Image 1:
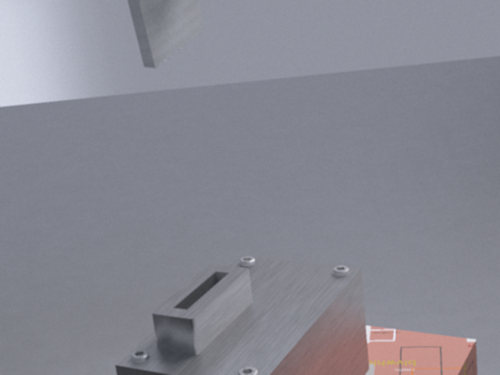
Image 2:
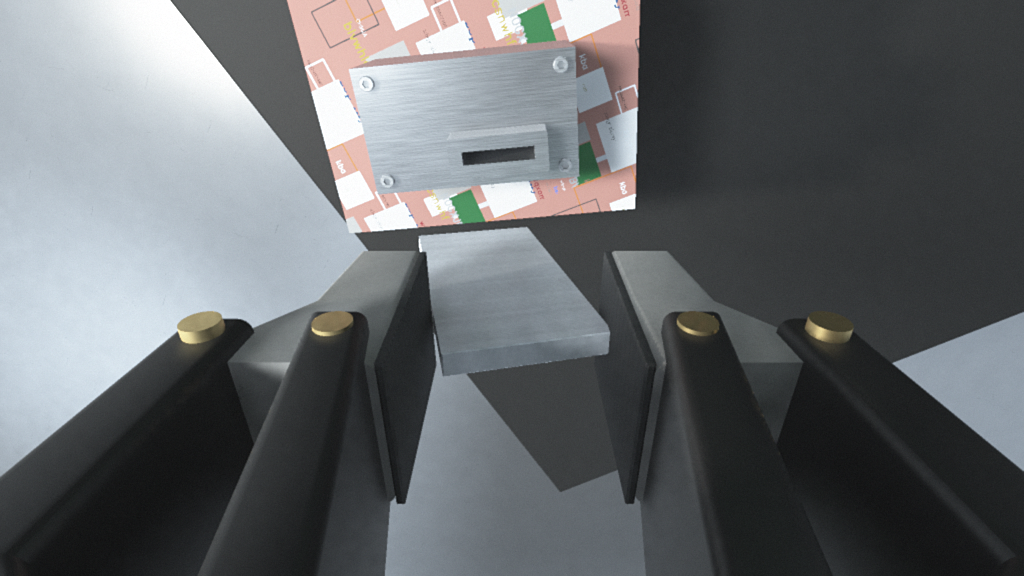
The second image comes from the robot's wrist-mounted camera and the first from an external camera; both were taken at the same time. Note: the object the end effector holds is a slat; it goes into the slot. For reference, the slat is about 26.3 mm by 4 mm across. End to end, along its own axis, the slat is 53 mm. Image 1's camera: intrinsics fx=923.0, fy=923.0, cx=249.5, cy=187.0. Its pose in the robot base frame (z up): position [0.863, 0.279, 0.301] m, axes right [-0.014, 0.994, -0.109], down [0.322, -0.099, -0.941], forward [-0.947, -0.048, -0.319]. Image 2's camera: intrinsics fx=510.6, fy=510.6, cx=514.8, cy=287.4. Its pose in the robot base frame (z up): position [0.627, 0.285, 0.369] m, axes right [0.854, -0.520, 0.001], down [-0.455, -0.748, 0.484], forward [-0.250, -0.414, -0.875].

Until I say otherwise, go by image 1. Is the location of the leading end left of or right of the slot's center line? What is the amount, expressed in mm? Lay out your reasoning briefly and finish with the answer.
Leading end at (175, 48), slot at (202, 289)
Gap along the axis ≈ 76.7 mm
Pushed straight in, it lands at (207, 284)
Its miss has a component of 6.1 px right
Scale that way ≈ 3.14 px/mm
Offset = 6.1 / 3.14 = 1.9 mm
Final answer: Right, 1.9 mm
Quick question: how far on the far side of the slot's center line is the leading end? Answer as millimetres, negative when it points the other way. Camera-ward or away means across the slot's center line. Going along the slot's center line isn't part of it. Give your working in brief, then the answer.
Image 1: leading end at (175, 48), slot at (202, 289)
Image 2: leading end at (474, 239), slot at (498, 155)
Let g be the gap along the axis, d the offset away from image 1's camera, and s the offset to the right in image 1
s ≈ 1.9 mm
In image 1 it looks 71.1 mm out along the axis: 0.91 g + 0.41 d = 71.1
In image 2 it looks -3.7 mm across the axis (right is positive): -0.71 d - 0.71 s = -3.7
Solving: g = 76.6 mm, d = 3.3 mm
Final answer: +3.3
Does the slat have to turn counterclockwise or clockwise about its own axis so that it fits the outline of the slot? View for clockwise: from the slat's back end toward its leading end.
Counterclockwise
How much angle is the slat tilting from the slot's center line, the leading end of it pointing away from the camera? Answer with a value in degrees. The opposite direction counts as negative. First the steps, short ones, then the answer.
If it were straight, the slat would be seen about 80° from end-on
It's seen about 68° from end-on
Its back end leans 80 - 68 = 12° towards the camera, so its leading end points away from the camera
Final answer: +12
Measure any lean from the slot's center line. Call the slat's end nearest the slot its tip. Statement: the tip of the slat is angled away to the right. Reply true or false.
true
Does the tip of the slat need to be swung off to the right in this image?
No.
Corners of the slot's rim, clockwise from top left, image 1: (173, 307), (215, 271), (229, 272), (187, 309)
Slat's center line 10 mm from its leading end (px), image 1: (168, 16)
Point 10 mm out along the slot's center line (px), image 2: (497, 163)
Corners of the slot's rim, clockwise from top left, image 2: (461, 152), (534, 145), (535, 159), (463, 165)
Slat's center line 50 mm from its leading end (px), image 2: (524, 342)
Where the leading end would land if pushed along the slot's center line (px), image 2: (488, 157)
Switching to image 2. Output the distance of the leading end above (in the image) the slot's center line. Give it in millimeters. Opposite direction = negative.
-0.5
